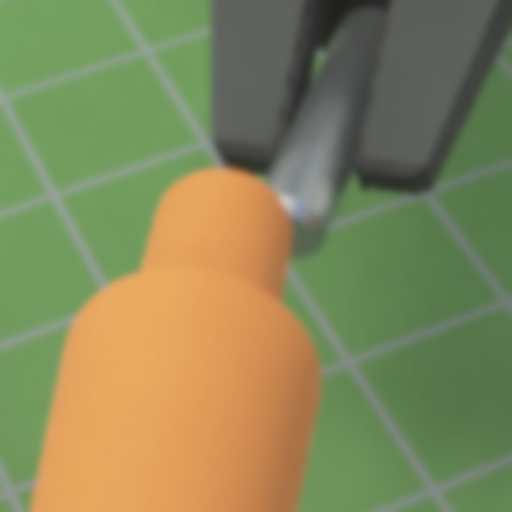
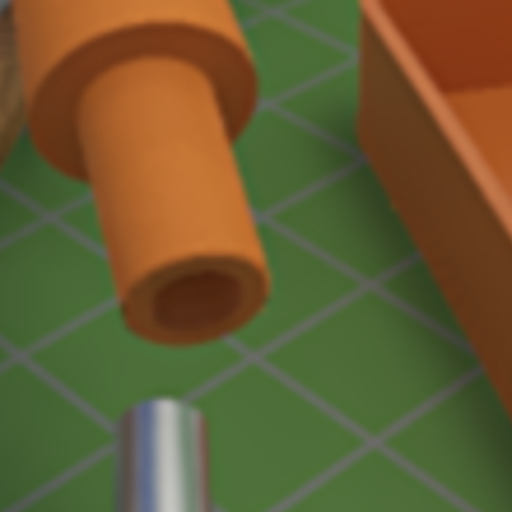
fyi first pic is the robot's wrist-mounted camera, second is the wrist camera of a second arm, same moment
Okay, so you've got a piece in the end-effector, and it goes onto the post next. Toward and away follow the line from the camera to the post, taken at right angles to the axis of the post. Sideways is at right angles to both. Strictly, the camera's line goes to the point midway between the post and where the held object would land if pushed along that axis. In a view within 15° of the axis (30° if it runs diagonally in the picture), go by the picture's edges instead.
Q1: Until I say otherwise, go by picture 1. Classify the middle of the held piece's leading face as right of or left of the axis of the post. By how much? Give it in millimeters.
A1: left, 5.4 mm
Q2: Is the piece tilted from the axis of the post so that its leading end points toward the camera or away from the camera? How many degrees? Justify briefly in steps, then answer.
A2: Leading end at x=224, y=227
30 mm back along its center line: x=181, y=426
If it were straight, that would be at x=120, y=448
The difference has a component of 39.8 px toward the camera
At about 8.22 px/mm, that's 39.8 / 8.22 = 4.8 mm
Its tail end leans asin(4.8 / 30) = 9° that way, so its leading end points away from the camera
Answer: away, 9 degrees
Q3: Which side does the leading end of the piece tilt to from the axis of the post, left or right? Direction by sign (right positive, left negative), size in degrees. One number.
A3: -7
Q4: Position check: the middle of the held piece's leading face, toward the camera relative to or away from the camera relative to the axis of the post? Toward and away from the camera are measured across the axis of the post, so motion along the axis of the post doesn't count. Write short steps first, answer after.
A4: Picture 1: leading end at x=224, y=227, post at x=283, y=235
Picture 2: leading end at x=197, y=302, post at x=160, y=419
Let g be the gap along the axis, d the offset away from picture 1's camera, and s the offset to the right in picture 1
s ≈ -5.4 mm
In picture 1 it looks 1.5 mm out along the axis: 0.66 g + 0.75 d + 0.02 s = 1.5
In picture 2 it looks 9.7 mm out along the axis: 0.77 g - 0.59 d - 0.24 s = 9.7
Solving: g = 7.5 mm, d = -4.5 mm
Answer: toward
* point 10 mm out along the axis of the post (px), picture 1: x=254, y=300
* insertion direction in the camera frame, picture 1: [0.16, -0.63, 0.76]
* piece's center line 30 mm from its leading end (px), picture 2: x=131, y=59
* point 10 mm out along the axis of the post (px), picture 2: x=158, y=331
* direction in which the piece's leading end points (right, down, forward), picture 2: [0.22, 0.87, -0.43]
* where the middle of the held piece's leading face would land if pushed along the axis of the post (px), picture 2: x=200, y=369
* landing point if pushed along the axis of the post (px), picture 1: x=247, y=180
